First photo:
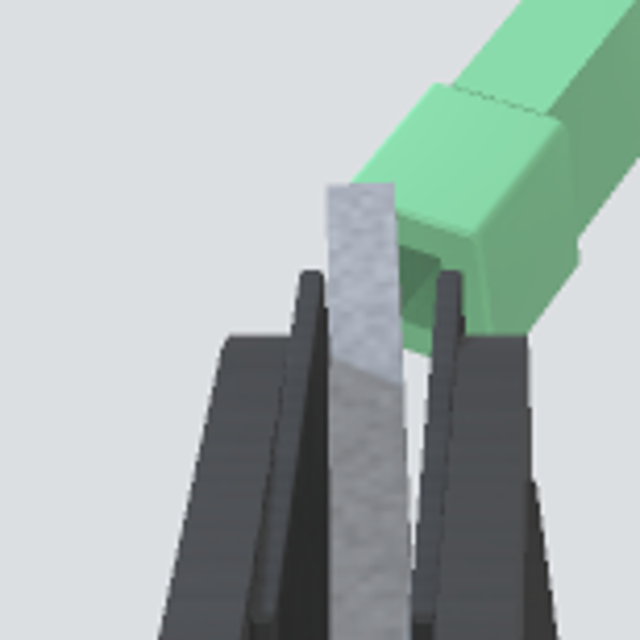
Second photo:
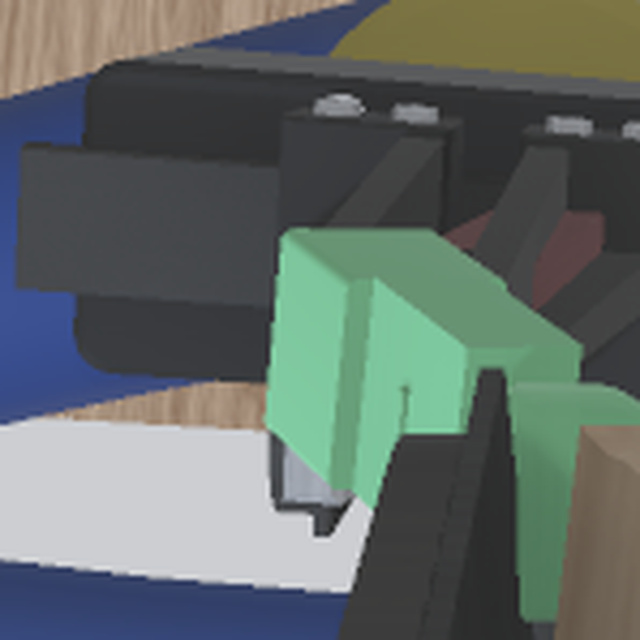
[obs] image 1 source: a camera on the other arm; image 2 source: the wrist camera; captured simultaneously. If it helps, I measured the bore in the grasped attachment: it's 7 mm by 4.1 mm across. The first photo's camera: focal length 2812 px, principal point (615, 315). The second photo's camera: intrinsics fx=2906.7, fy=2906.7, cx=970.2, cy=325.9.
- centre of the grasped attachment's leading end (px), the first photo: (417, 288)
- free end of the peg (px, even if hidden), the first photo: (363, 224)
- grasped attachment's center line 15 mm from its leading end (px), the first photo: (533, 142)
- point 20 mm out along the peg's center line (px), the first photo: (358, 46)
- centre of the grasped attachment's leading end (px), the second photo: (349, 327)
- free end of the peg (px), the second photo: (313, 453)
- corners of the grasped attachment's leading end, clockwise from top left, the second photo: (280, 227), (435, 228), (414, 423), (262, 428)
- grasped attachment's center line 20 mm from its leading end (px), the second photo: (476, 431)
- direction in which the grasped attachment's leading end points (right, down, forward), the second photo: [-0.53, -0.29, 0.80]
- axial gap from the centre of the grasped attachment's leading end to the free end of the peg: 5.7 mm
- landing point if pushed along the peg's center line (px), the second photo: (367, 317)
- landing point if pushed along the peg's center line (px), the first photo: (420, 344)

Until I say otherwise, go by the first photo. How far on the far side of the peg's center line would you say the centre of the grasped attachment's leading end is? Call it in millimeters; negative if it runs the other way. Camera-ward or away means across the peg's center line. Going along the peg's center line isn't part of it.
+9.0

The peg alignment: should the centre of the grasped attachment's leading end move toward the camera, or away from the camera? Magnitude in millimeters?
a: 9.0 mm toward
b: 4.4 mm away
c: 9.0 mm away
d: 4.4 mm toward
a

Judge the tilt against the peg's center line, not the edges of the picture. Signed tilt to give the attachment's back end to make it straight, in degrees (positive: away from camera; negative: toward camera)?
+11°

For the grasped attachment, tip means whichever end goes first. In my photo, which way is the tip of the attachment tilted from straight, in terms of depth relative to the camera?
Away from the camera

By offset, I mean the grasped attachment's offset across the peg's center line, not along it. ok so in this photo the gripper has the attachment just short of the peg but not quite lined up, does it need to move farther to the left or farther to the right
farther to the left

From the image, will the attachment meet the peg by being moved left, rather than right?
Yes

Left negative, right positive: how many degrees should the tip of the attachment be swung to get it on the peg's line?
32°

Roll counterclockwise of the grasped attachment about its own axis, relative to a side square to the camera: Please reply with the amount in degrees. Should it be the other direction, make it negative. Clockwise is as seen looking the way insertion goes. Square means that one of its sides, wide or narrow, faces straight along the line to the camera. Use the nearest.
-31
